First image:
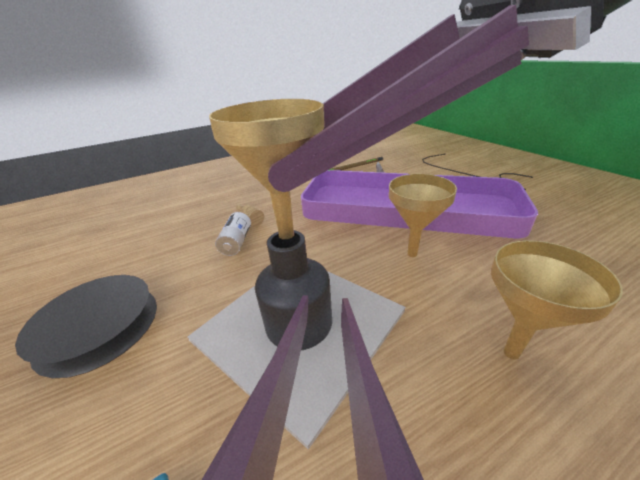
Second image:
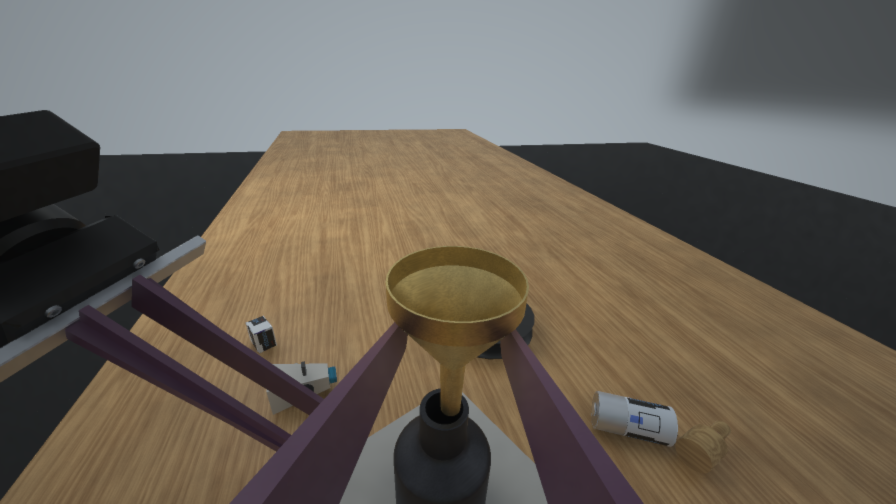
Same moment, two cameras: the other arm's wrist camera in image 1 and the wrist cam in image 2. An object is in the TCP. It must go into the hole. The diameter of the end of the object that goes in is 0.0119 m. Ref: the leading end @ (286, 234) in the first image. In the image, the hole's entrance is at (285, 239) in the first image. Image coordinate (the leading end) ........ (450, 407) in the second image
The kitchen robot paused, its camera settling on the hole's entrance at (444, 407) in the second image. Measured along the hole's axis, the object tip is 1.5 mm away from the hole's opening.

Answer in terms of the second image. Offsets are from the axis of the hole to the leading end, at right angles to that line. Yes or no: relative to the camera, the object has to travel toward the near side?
No

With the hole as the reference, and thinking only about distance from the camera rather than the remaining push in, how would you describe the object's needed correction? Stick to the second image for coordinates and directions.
Further from the camera

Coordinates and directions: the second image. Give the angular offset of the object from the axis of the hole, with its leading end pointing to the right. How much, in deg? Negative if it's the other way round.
0

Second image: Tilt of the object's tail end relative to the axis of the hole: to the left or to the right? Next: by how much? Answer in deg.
0 deg

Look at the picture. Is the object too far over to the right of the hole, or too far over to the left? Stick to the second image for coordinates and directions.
right

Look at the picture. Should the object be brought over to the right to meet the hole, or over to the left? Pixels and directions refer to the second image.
left

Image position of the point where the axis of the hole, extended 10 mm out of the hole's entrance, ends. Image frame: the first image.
(283, 226)

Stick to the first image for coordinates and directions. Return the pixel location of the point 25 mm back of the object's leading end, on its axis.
(281, 199)

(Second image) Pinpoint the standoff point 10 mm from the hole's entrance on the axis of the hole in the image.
(444, 393)

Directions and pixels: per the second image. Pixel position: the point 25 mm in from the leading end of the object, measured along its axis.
(452, 370)

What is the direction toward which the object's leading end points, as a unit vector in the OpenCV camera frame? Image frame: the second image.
[-0.03, 0.89, 0.46]

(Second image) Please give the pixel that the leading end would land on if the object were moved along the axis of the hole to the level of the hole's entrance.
(450, 409)

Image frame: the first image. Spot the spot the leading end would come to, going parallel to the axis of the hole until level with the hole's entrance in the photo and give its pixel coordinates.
(286, 236)
